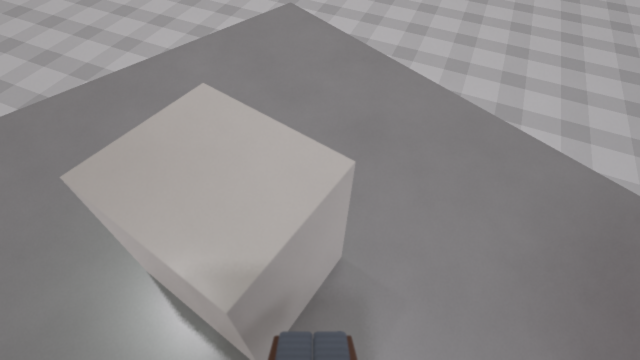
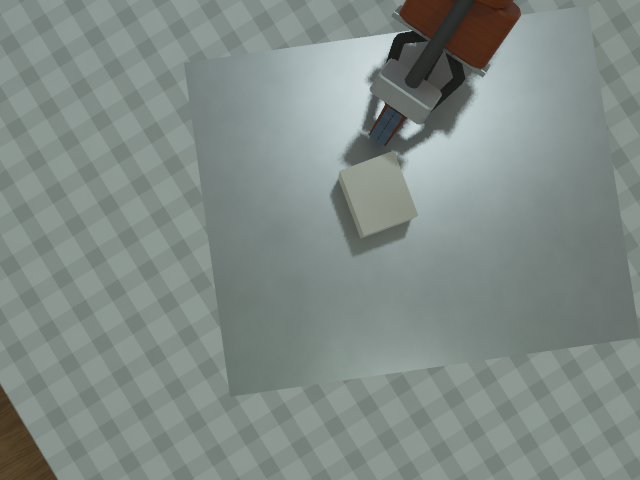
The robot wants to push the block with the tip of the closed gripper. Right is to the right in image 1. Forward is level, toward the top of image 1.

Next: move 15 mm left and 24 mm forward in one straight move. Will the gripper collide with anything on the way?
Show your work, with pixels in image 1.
Path of the gripper's tip: (312, 357) to (264, 271)
Height above the table: 49 mm to 49 mm
After 10 mm, a finger hits the block at (257, 305).
Answer: Yes.

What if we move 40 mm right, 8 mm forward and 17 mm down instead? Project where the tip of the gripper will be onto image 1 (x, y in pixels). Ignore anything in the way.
(436, 343)

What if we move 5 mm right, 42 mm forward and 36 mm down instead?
(325, 265)

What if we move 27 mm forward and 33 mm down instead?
(314, 299)
